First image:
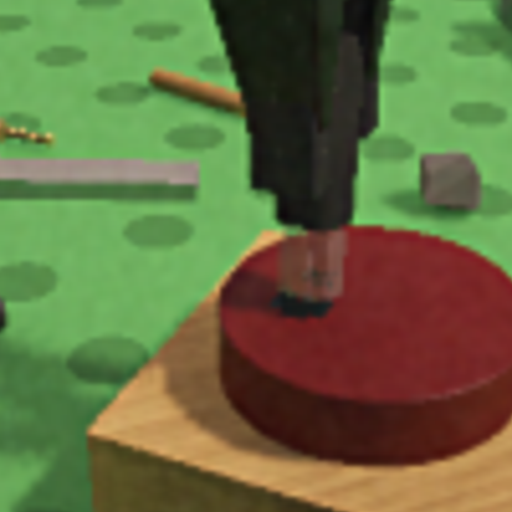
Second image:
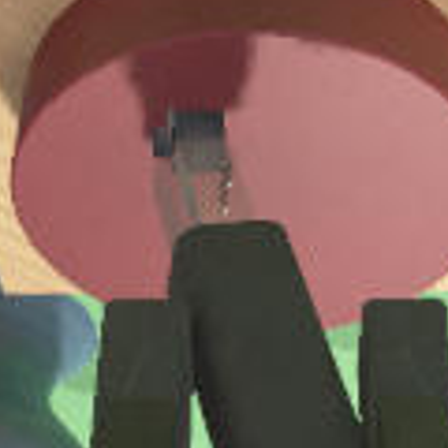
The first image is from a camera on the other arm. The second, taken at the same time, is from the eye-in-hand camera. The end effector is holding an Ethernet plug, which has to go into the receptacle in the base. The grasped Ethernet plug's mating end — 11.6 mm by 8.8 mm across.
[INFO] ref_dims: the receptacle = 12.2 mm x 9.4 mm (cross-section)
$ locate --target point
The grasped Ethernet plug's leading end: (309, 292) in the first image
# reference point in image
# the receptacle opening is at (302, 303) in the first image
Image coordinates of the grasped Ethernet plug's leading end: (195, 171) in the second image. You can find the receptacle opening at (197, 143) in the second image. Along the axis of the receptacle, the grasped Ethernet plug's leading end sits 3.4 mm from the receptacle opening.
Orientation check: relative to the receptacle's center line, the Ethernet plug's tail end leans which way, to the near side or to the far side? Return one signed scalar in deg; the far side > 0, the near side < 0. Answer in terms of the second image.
-5.6

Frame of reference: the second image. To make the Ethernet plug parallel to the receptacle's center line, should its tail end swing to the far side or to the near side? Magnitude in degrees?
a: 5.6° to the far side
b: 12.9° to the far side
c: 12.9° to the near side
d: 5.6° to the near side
a

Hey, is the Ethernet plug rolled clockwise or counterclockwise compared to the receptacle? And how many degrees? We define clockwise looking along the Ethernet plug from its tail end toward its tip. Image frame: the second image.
clockwise, 11.1°

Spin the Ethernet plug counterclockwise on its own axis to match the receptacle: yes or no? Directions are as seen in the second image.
yes

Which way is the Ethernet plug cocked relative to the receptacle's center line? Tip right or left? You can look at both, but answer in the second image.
left

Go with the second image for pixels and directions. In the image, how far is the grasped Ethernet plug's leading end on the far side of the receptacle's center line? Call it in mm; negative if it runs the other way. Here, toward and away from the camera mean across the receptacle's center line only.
1.6

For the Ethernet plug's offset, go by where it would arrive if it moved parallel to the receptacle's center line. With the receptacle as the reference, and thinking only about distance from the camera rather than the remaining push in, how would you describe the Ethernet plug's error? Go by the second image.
Further from the camera than the target

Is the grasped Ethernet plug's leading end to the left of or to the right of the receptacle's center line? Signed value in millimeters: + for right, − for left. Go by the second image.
0.0
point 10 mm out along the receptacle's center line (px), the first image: (303, 263)
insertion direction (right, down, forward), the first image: [0.00, 0.85, 0.52]
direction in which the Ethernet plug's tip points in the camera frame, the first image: [-0.05, 0.96, 0.27]
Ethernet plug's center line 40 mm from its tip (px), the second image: (282, 431)
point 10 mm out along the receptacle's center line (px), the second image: (194, 204)
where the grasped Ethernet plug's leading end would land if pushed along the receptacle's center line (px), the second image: (196, 151)
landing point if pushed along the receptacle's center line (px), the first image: (309, 306)

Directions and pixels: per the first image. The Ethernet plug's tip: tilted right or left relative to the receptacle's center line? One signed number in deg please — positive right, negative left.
-1.7

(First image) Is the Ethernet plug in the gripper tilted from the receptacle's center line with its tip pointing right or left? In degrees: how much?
left, 1.7°
